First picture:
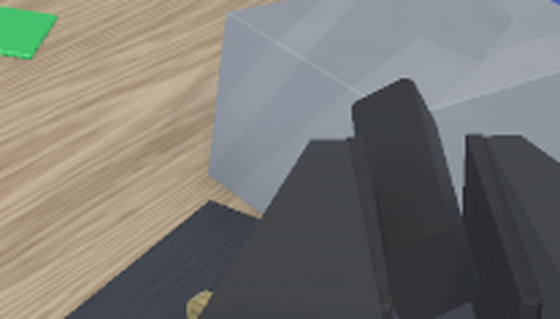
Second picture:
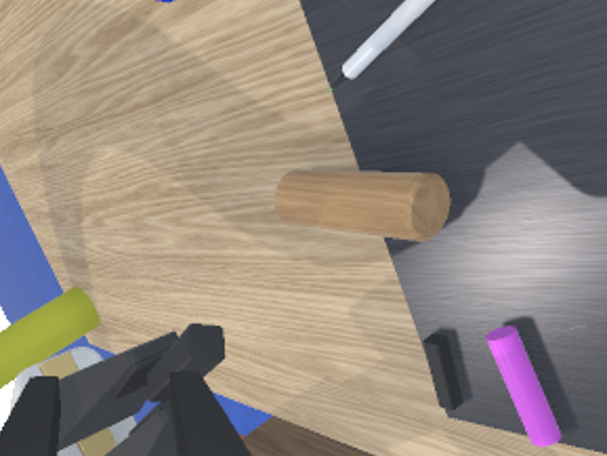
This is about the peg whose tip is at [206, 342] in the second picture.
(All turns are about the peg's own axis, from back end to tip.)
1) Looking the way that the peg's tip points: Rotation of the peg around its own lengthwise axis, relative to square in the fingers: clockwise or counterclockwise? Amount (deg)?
28° counterclockwise
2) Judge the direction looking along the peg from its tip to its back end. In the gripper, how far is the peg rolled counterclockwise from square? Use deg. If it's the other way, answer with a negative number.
-28
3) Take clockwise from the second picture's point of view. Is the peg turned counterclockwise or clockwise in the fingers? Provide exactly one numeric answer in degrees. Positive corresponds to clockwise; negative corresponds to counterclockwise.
28
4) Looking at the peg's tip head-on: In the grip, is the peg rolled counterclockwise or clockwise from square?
clockwise
